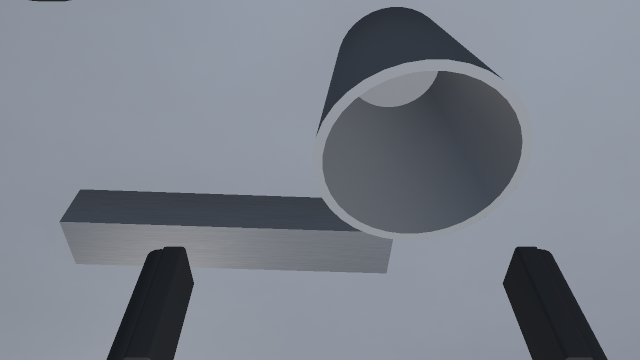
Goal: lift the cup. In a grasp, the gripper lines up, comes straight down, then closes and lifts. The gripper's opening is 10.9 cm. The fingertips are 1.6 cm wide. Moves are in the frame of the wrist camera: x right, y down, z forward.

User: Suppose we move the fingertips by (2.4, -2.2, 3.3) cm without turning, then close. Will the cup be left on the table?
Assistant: Yes.

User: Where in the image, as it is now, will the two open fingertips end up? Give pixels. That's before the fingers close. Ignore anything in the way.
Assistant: (270, 196) and (534, 196)

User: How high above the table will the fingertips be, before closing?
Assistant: 6.1 cm
